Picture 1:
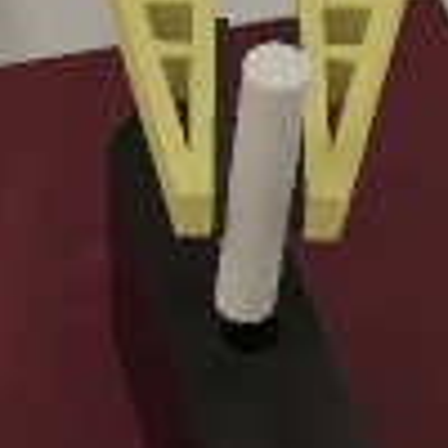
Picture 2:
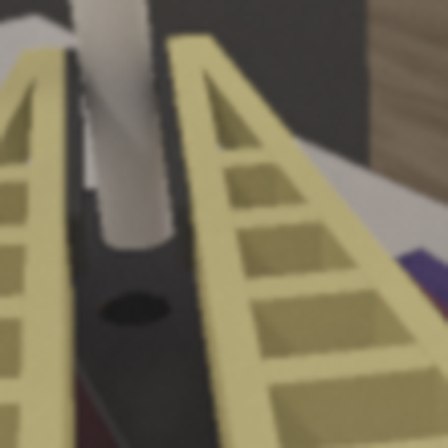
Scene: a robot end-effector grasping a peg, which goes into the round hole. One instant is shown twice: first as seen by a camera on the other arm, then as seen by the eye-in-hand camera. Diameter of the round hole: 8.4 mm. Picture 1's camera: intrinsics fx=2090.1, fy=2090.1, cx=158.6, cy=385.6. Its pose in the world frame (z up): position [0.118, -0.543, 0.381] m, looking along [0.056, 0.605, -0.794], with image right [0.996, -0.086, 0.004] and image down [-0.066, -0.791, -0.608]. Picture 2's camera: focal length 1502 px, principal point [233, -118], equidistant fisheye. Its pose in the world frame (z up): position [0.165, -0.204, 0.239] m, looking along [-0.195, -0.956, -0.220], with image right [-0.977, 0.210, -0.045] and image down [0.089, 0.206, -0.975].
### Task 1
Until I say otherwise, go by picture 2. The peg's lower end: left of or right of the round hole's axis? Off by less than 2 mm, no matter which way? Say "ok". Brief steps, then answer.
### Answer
Lower end at [138, 233], round hole at [134, 307]
Gap along the axis ≈ 8.7 mm
Pushed straight in, it lands at [143, 298]
Its miss has a component of 9.7 px right
Scale that way ≈ 8.44 px/mm
Offset = 9.7 / 8.44 = 1.1 mm
Answer: ok
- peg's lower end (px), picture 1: [245, 299]
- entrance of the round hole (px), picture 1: [251, 328]
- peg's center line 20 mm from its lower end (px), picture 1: [258, 201]
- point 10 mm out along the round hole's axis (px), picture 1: [253, 282]
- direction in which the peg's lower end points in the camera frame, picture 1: [-0.06, 0.61, 0.79]
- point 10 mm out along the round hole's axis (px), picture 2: [128, 232]
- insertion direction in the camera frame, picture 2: [0.04, 0.97, 0.22]
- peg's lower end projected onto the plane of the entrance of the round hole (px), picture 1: [242, 339]

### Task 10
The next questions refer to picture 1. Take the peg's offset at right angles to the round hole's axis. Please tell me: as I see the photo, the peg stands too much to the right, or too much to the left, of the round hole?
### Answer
Too much to the left
